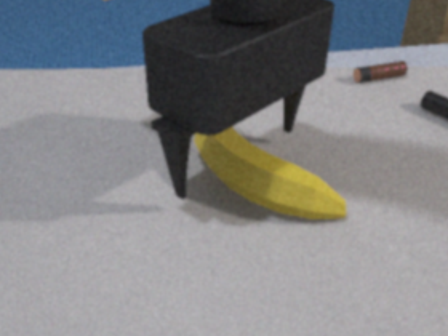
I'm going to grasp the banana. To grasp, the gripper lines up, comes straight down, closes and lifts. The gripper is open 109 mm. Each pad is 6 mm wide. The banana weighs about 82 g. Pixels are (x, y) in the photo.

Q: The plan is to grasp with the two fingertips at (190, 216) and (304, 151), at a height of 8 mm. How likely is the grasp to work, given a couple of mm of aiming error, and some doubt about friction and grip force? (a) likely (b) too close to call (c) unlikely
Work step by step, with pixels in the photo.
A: Way in: clear.
The fingers overlap it by 22 mm from their tips.
Width at the pads: 33 mm
Once gripped, the pads press on it head-on.
Weight: about 82 g
Center of mass: (247, 163), 14 mm horizontally from the middle of where it's gripped
The pads can hold that.
Answer: a
